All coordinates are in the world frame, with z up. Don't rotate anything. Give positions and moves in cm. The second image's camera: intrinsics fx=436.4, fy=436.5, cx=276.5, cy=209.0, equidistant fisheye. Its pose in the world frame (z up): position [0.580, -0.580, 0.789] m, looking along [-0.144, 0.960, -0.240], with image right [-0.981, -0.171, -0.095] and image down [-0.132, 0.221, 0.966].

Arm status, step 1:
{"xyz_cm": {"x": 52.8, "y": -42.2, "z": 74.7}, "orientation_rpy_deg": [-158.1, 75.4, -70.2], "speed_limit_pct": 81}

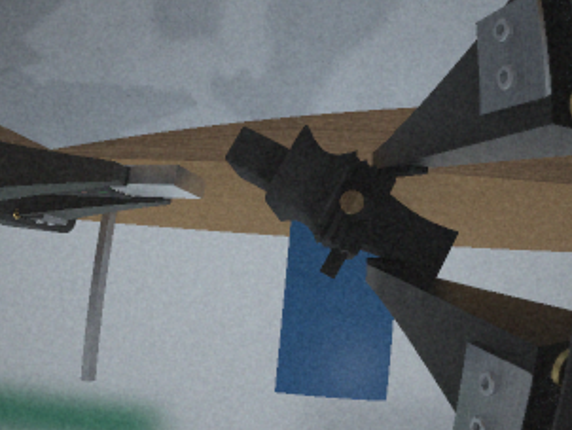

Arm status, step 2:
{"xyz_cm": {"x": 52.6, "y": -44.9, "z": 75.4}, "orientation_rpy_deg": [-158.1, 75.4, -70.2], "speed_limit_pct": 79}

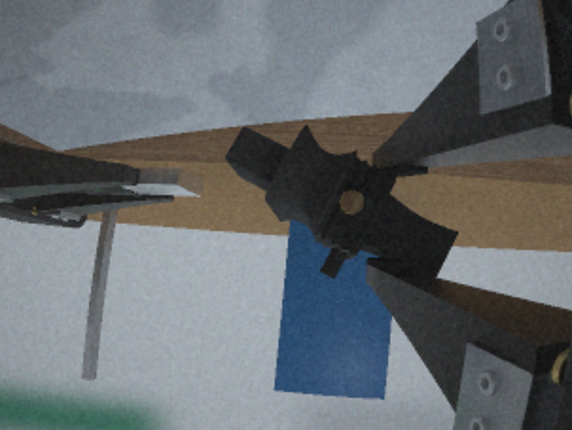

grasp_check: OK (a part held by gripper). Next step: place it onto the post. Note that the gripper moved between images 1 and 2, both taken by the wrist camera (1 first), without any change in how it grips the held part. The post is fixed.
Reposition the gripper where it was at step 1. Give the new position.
{"x": 52.8, "y": -42.2, "z": 74.7}
